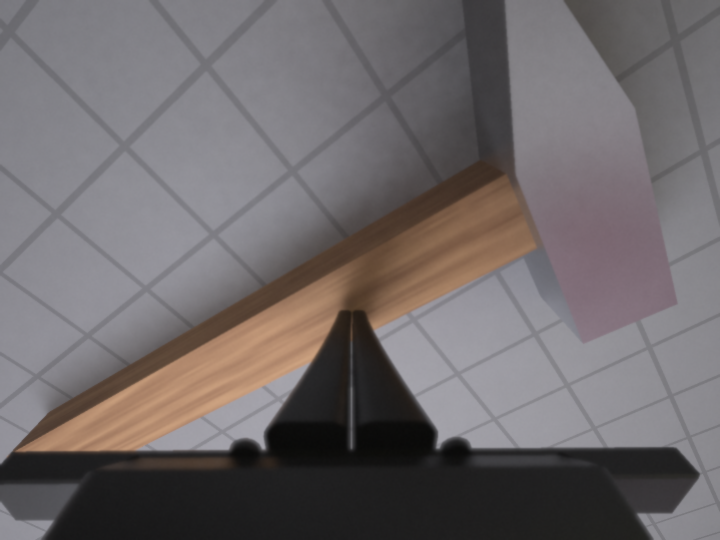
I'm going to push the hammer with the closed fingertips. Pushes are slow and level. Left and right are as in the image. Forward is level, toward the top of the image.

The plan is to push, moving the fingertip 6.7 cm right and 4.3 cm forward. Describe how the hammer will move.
It slides along with almost no turn.

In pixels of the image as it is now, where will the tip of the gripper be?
[607, 182]

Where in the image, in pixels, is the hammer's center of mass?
[515, 214]

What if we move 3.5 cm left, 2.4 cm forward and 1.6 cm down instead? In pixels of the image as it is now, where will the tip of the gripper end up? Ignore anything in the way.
[242, 230]

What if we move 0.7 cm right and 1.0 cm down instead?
[372, 303]
